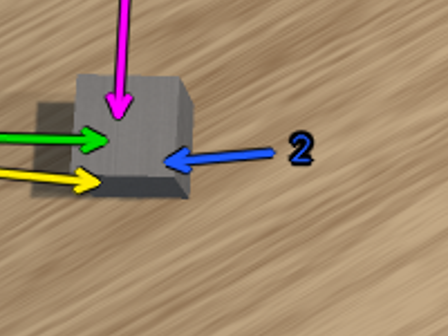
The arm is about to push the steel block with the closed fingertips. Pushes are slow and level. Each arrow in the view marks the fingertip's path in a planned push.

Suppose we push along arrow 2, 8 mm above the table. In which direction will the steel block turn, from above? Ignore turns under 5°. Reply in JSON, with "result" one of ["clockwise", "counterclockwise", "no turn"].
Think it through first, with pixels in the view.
The push goes from [270, 152] to [168, 162].
In the view, it goes mostly left.
The center of mass is at [134, 138].
The push's line passes below the center of mass.
Pushing left, below the center of mass, turns it clockwise.
Answer: {"result": "clockwise"}
